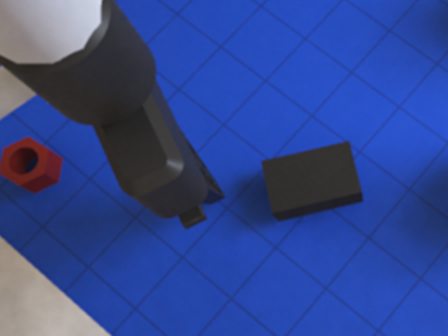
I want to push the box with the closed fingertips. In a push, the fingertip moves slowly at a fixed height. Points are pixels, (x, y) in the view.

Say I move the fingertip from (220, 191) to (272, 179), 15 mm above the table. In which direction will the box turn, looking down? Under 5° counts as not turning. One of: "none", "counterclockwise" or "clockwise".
none
